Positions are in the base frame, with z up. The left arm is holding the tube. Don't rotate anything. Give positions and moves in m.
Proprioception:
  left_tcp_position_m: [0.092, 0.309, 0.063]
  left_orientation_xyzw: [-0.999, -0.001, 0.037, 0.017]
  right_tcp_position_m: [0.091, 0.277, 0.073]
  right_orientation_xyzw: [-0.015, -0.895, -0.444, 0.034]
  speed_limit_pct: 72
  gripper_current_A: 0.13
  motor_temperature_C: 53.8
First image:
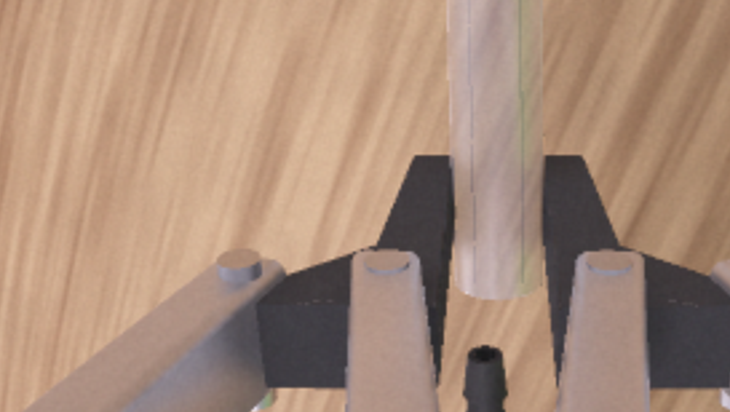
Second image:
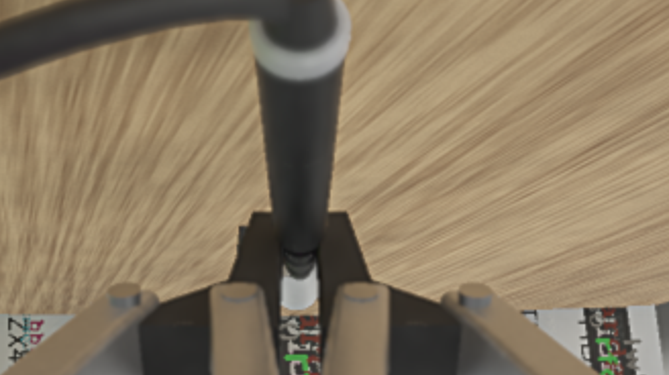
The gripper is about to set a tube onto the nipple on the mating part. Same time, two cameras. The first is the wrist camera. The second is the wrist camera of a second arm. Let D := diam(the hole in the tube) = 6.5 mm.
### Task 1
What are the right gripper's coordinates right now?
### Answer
[0.091, 0.277, 0.073]
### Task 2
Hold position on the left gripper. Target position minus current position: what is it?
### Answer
[0.000, 0.000, 0.000]
